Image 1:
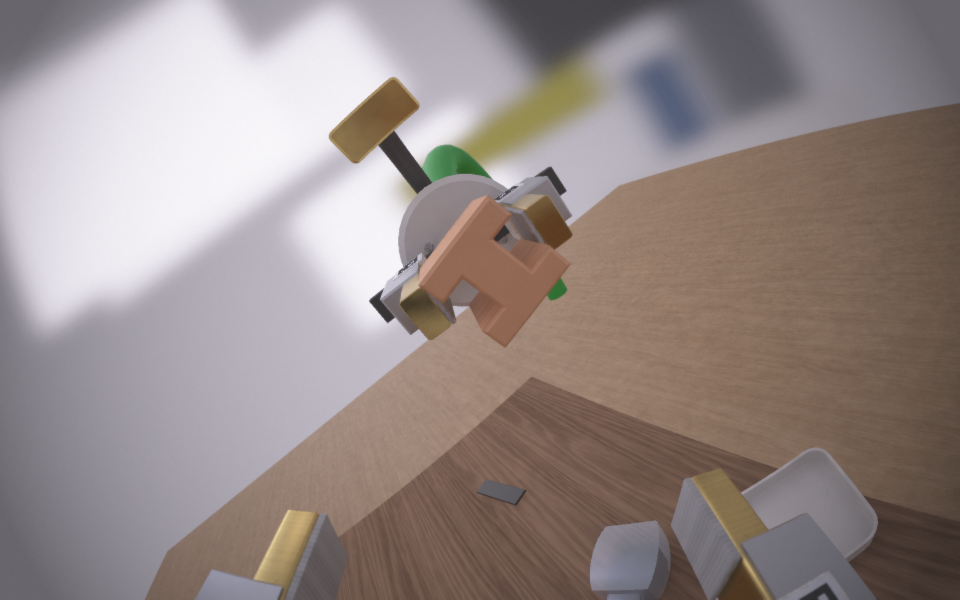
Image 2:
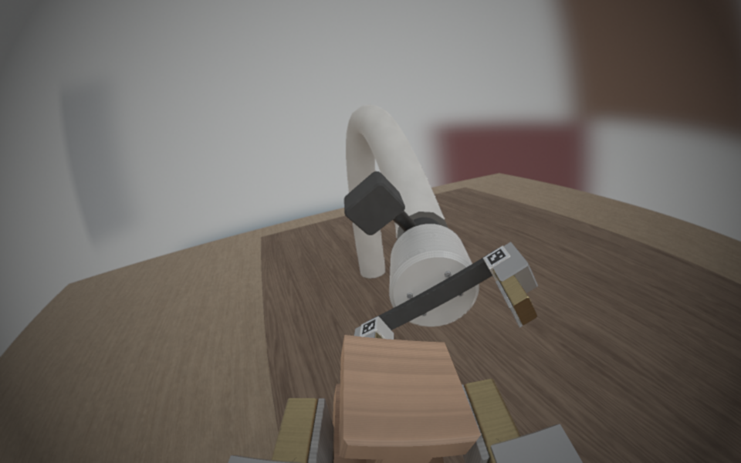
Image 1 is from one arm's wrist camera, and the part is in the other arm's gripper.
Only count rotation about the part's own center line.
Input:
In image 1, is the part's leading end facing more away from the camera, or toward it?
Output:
toward
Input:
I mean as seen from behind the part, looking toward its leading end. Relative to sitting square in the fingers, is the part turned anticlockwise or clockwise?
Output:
clockwise
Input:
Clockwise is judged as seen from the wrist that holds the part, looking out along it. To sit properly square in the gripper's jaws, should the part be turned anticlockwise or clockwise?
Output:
anticlockwise
